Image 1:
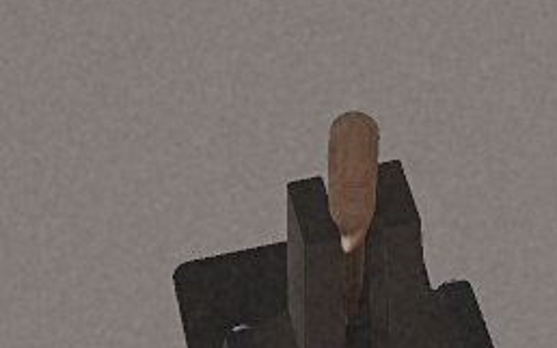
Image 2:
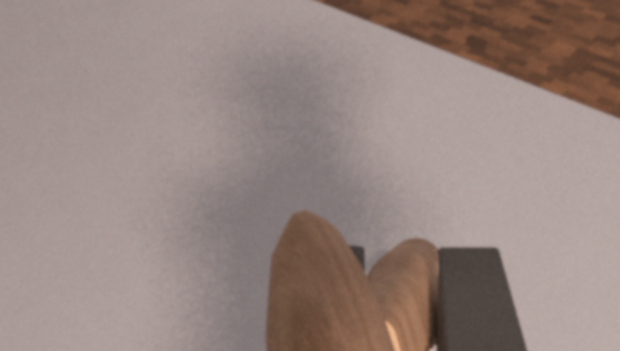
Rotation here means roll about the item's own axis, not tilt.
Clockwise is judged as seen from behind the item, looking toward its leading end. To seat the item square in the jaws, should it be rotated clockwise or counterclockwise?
Clockwise
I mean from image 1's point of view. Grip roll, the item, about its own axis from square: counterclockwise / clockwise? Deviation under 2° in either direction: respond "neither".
Clockwise
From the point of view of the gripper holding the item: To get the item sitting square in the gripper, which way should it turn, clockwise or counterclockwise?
Clockwise
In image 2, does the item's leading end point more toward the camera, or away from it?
Away
